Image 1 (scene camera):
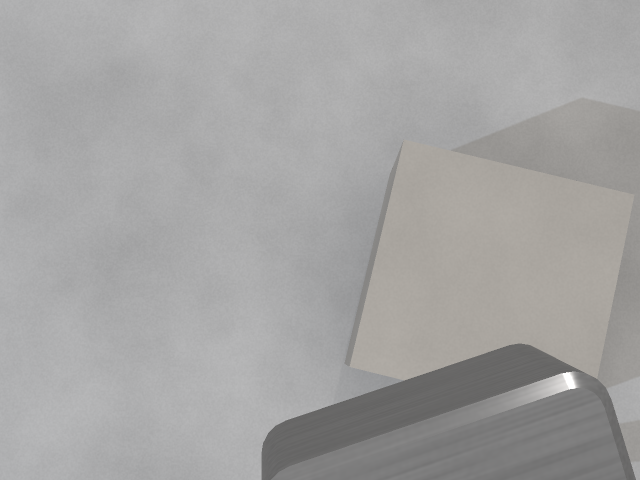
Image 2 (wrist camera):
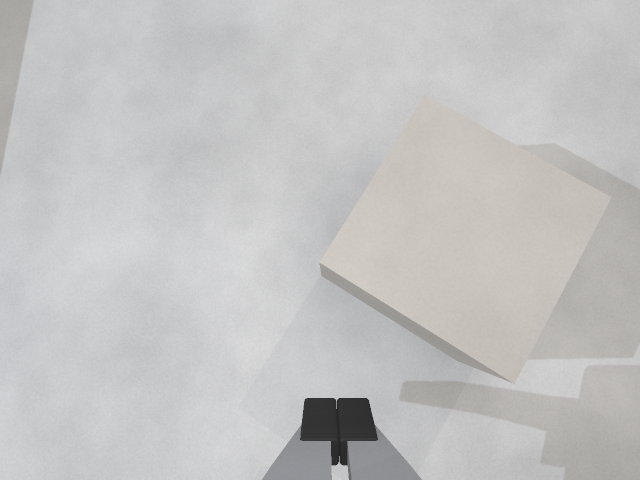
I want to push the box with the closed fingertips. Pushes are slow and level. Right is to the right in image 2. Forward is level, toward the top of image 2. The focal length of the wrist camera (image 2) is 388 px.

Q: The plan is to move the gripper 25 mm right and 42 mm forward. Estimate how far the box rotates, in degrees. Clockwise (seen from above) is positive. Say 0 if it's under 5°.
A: 0

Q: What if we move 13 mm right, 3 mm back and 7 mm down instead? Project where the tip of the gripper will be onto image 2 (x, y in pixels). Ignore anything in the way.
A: [371, 412]

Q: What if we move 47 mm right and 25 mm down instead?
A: [448, 393]
